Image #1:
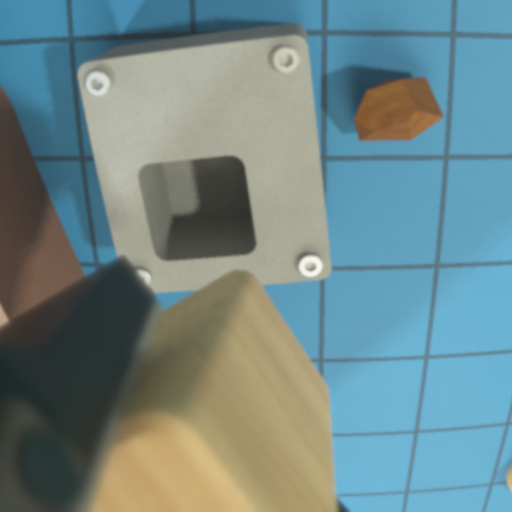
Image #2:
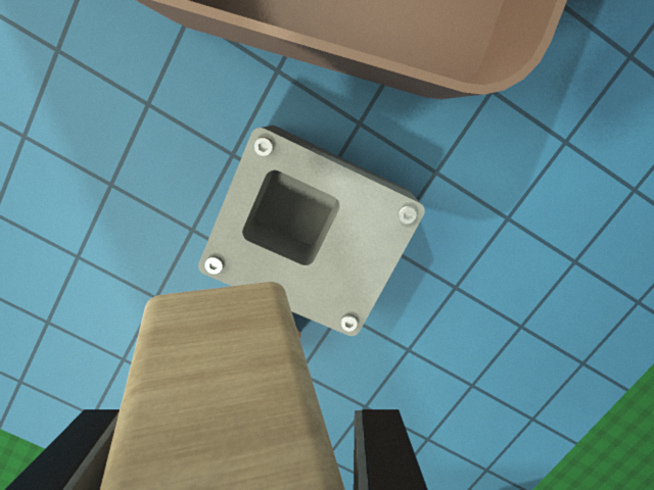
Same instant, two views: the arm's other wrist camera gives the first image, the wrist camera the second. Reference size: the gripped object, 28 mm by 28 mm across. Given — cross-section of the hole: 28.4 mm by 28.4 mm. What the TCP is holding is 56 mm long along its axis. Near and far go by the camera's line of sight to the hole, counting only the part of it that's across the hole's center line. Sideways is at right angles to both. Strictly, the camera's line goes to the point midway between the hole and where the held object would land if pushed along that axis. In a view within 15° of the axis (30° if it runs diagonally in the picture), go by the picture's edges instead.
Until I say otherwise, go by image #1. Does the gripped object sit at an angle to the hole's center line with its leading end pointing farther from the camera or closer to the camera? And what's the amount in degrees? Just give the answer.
farther, 16°
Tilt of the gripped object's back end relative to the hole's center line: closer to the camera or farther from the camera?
closer
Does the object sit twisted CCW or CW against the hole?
It sits twisted 25° CCW.
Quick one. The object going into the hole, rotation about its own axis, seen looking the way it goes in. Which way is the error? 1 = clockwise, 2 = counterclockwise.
2
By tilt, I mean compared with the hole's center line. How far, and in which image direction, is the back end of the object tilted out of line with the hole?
6° to the left
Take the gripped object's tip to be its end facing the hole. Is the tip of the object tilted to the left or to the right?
The tip is tilted to the right.
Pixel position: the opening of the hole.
x=197, y=210
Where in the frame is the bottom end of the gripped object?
x=221, y=370
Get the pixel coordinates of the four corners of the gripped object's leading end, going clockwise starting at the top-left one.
x=119, y=342, x=245, y=270, x=327, y=395, x=201, y=459
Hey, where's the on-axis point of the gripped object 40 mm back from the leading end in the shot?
x=170, y=499
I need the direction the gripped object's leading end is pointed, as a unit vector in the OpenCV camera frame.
[0.02, 0.01, 1.00]
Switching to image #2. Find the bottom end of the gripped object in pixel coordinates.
x=223, y=339
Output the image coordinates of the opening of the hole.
x=290, y=219
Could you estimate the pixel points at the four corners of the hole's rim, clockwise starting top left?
x=269, y=166, x=343, y=201, x=310, y=268, x=239, y=237
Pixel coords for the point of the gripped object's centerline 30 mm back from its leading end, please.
x=228, y=459
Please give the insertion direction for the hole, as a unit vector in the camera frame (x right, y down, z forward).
[0.00, -0.29, 0.96]
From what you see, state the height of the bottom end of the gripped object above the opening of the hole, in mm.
64.3 mm
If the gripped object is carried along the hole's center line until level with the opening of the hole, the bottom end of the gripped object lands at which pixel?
x=268, y=248
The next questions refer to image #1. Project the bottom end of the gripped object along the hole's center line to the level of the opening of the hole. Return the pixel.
x=249, y=216
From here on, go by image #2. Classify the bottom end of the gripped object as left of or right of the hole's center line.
left
